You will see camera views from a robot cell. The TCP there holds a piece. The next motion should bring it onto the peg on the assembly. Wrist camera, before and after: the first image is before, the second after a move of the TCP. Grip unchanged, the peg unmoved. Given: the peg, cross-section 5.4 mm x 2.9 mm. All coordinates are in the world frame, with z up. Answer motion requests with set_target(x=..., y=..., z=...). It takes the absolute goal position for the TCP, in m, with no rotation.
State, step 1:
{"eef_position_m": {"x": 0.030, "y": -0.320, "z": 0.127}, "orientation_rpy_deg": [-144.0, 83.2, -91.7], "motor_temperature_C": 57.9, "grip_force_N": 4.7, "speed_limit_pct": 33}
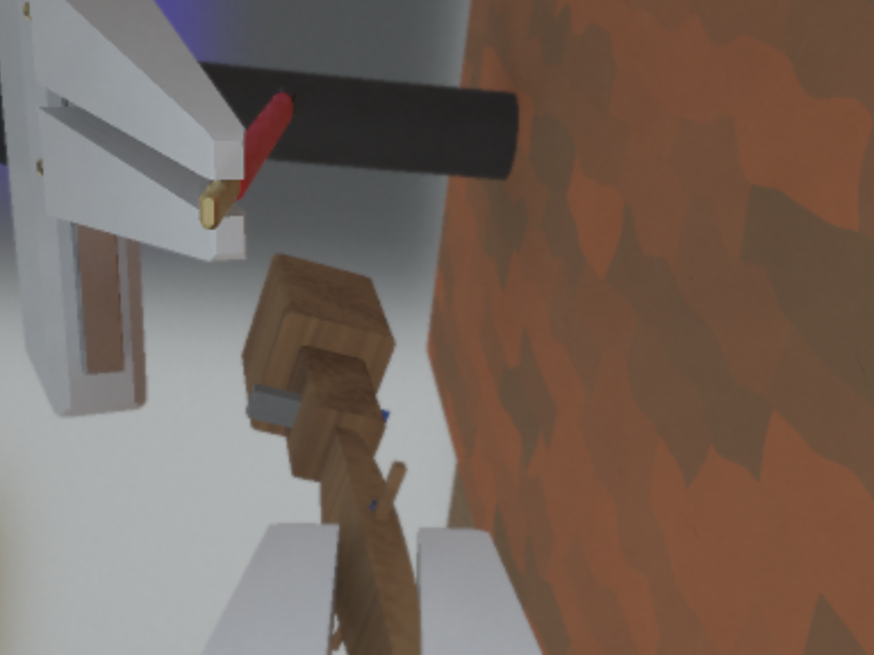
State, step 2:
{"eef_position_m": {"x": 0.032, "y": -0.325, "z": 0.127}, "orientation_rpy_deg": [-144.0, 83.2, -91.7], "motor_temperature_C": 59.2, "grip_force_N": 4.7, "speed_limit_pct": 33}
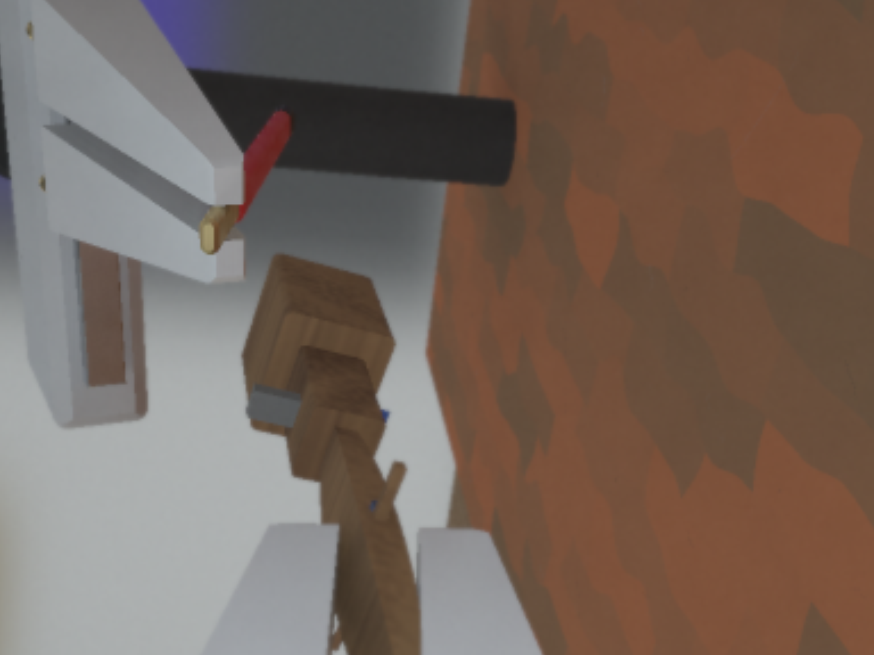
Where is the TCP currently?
{"x": 0.032, "y": -0.325, "z": 0.127}
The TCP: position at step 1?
{"x": 0.030, "y": -0.320, "z": 0.127}
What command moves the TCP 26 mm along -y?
set_target(x=0.032, y=-0.351, z=0.127)
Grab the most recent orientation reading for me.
[-144.0, 83.2, -91.7]
